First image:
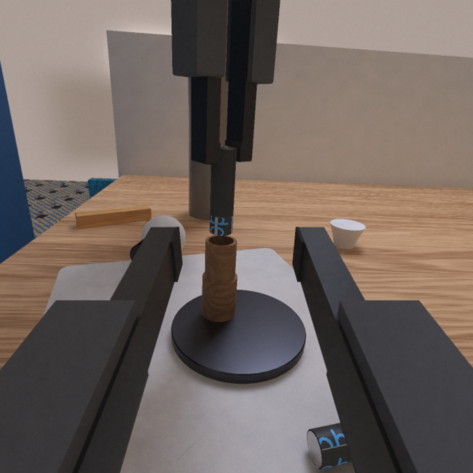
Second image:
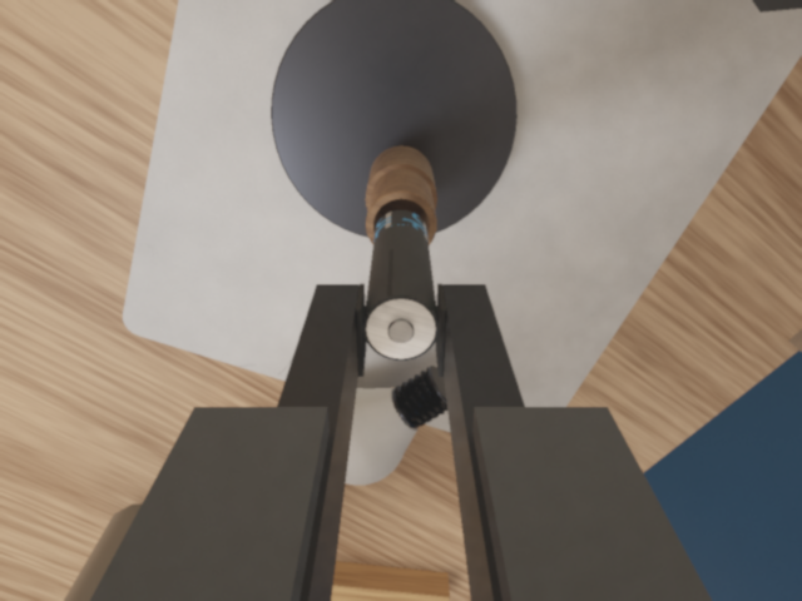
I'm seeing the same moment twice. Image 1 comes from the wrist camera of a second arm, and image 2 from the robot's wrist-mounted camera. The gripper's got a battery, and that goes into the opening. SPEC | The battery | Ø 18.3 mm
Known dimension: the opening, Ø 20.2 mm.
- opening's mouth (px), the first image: (221, 240)
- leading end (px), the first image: (221, 231)
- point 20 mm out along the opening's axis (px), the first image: (222, 216)
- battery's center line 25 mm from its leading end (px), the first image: (222, 201)
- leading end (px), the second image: (401, 235)
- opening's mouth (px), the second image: (401, 226)
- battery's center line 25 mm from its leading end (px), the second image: (401, 263)
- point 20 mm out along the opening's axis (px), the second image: (401, 246)
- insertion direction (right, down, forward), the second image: [0.00, -0.46, 0.89]
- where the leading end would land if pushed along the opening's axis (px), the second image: (401, 228)
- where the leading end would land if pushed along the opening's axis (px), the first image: (220, 240)
